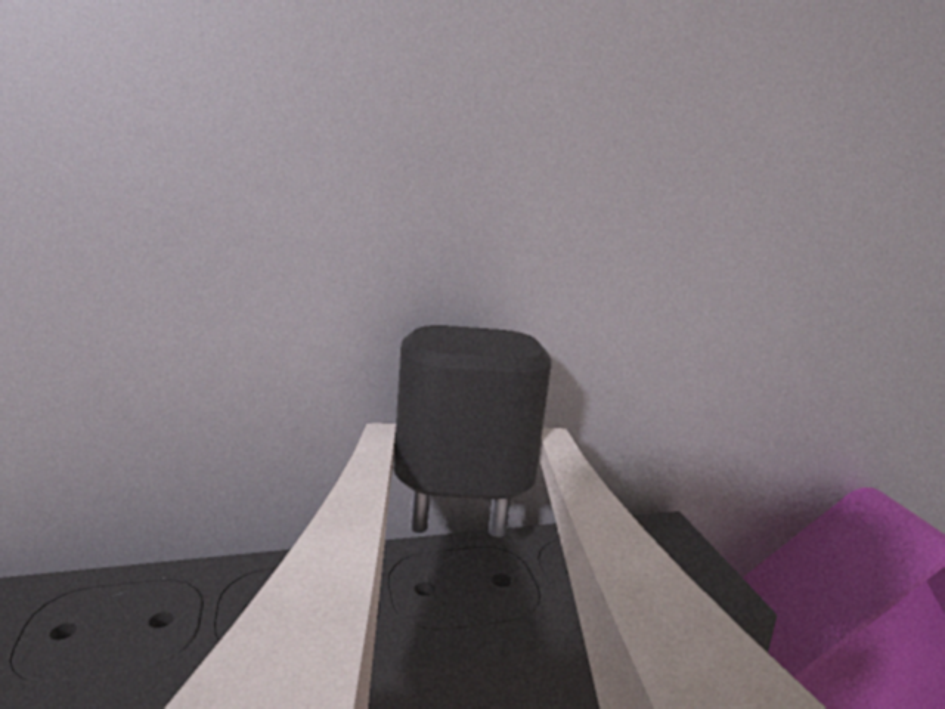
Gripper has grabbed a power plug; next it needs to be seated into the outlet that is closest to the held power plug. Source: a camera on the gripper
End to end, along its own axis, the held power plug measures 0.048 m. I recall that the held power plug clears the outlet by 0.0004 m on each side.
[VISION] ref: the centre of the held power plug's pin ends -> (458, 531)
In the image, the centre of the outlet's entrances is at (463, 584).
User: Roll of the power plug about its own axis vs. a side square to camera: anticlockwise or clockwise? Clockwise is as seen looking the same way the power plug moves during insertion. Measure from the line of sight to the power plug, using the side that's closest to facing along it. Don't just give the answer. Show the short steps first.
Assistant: Across its tip, its midline runs from (410, 529) to (506, 533)
Square to the camera, that would run from (410, 526) to (506, 536)
So it's rolled about 5° anticlockwise
Answer: Anticlockwise
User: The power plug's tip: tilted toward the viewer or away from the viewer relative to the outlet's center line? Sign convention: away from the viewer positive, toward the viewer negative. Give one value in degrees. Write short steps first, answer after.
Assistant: If it were straight, the power plug would be seen about 56° from end-on
It's seen about 57° from end-on
Its rear end leans 57 - 56 = 1° away from the viewer, so its tip points toward the viewer
Answer: -1
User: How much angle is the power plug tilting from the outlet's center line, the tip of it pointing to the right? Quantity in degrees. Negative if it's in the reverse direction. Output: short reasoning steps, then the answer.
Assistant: Tip at (458, 531)
30 mm back along its center line: (469, 417)
If it were straight, that would be at (464, 418)
The difference has a component of 4.8 px to the right
At about 4.42 px/mm, that's 4.8 / 4.42 = 1.1 mm
Its rear end leans asin(1.1 / 30) = 2° that way, so its tip points to the left
Answer: -2
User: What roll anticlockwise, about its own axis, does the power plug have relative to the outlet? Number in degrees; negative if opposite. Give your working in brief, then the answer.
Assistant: Across its tip, its midline runs from (410, 529) to (506, 533)
Matched to the outlet, that would run from (410, 534) to (504, 528)
So it's rolled about 11° clockwise
Answer: -11
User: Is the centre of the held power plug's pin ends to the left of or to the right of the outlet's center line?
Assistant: Left
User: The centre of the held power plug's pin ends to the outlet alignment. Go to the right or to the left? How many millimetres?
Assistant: 2.0 mm right
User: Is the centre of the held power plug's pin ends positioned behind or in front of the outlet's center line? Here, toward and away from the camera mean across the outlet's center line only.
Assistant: Behind
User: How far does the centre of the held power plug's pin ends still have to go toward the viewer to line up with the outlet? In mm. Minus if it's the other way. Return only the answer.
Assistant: 4.5
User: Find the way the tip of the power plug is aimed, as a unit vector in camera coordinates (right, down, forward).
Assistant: [-0.09, 0.94, 0.32]
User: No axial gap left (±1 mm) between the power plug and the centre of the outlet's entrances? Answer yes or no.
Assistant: No
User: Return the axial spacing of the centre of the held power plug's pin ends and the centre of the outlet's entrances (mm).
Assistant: 11.8
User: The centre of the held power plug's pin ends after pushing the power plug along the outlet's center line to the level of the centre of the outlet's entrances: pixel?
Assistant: (456, 572)
